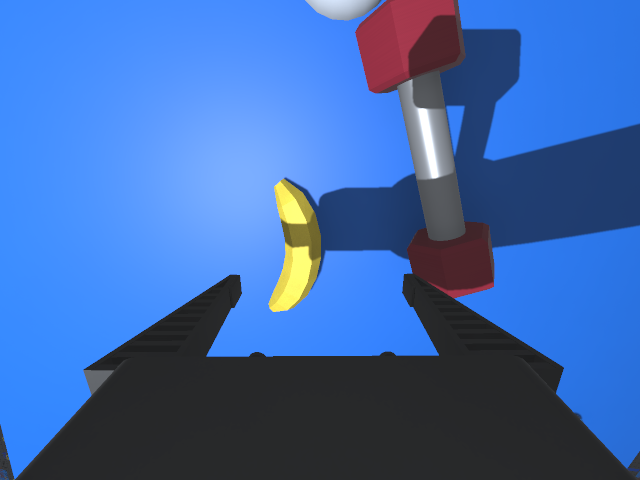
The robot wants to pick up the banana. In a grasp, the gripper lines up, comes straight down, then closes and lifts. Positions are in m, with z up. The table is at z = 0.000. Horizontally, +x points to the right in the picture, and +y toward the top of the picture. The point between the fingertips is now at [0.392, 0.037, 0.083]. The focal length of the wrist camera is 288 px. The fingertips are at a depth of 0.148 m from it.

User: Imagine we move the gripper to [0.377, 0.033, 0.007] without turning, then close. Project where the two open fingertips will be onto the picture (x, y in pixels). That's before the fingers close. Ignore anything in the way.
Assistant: [247, 243] and [355, 243]

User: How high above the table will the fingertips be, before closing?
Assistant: 0.007 m

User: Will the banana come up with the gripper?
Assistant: Yes

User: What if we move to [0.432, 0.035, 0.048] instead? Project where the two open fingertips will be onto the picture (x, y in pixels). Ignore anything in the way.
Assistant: [317, 261] and [449, 260]

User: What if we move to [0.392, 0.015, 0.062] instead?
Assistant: [253, 301] and [389, 300]

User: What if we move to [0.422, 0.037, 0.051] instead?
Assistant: [302, 260] and [437, 259]

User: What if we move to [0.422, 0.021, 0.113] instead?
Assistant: [293, 351] and [486, 350]

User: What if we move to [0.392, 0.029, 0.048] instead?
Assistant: [256, 270] and [386, 269]

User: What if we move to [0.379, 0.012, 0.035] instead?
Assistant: [243, 284] and [361, 283]

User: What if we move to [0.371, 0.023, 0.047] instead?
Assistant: [224, 278] and [352, 277]

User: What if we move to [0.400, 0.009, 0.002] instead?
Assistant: [279, 269] and [381, 268]
